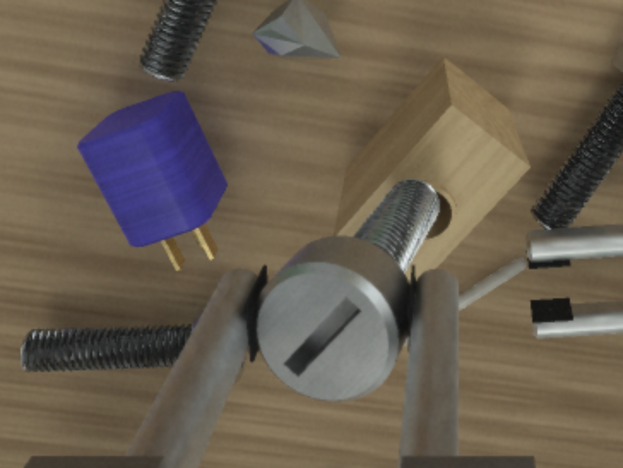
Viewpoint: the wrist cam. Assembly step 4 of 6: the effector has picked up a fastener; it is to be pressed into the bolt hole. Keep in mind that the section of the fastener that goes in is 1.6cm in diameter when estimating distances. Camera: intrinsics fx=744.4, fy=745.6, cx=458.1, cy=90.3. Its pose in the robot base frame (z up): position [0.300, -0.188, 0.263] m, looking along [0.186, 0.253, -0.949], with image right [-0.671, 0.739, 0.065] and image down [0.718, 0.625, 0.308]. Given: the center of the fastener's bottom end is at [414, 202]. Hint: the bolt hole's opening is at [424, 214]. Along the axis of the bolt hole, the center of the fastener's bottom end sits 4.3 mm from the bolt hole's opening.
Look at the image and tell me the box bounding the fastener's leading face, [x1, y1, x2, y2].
[391, 179, 438, 225]

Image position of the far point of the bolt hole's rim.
[425, 239]

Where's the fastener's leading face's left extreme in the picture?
[391, 201]

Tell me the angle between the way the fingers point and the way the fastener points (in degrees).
12

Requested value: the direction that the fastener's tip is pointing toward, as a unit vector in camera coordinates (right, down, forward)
[0.18, -0.19, 0.96]

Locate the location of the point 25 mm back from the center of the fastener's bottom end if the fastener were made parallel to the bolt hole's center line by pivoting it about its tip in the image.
[415, 244]

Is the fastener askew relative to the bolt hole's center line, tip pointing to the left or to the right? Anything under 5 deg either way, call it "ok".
right

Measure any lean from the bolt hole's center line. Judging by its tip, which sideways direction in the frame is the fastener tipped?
Right

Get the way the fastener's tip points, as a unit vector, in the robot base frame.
[-0.08, 0.25, -0.96]

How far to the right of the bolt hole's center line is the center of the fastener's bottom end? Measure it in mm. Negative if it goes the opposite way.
-2.8

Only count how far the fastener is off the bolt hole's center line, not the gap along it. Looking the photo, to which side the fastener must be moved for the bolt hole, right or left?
Right

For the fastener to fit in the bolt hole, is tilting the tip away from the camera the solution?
No

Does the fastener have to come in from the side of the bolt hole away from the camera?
No

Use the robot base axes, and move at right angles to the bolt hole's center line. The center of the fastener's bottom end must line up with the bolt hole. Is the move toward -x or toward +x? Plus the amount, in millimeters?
2.7 mm +x
